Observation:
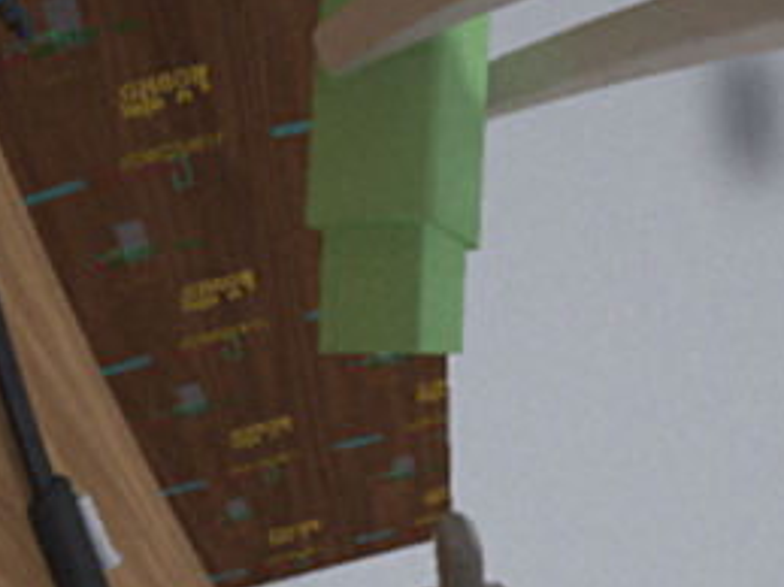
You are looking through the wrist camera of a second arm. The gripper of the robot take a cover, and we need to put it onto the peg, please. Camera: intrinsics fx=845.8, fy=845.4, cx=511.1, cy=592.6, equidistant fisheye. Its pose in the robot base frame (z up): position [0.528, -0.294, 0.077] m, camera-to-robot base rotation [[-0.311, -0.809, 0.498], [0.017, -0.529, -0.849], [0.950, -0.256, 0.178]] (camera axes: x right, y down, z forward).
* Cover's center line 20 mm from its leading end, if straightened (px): [384, 205]

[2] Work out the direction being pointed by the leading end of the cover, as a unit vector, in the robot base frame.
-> [-0.63, -0.74, -0.23]
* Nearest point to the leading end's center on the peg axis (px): [441, 353]

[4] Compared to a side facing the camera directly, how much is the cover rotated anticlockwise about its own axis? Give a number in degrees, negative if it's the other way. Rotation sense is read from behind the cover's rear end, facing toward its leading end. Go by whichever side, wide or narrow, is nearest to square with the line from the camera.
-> -17

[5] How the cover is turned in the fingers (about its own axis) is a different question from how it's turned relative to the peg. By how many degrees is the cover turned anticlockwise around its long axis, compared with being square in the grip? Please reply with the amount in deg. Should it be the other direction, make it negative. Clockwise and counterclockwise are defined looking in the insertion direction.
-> 3

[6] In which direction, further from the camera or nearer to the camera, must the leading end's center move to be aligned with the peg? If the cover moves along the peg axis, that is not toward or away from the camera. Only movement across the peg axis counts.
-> Nearer

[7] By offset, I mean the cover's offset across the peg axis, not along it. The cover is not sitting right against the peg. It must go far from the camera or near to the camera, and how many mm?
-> Near to the camera, by 4.5 mm.
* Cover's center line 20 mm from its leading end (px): [401, 207]
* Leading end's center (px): [396, 352]
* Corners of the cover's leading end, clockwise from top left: [316, 351], [420, 352], [463, 354], [377, 353]
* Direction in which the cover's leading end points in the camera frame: [-0.04, 0.96, 0.27]
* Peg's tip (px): [455, 528]

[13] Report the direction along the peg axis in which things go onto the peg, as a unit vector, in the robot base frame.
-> [-0.54, -0.84, -0.10]

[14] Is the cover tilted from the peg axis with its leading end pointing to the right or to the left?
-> Left

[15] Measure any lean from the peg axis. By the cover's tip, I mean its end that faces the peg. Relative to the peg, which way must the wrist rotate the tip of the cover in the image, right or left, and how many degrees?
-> Right, 6 degrees

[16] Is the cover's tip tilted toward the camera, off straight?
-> Yes.

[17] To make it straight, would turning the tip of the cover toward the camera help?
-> No
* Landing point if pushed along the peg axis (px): [412, 521]

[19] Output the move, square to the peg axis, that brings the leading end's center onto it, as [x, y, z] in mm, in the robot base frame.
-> [-4.8, 2.4, 5.1]

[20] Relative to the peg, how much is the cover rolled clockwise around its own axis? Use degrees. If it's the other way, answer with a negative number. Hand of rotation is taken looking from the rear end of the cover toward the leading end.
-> 18
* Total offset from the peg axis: 7.5 mm
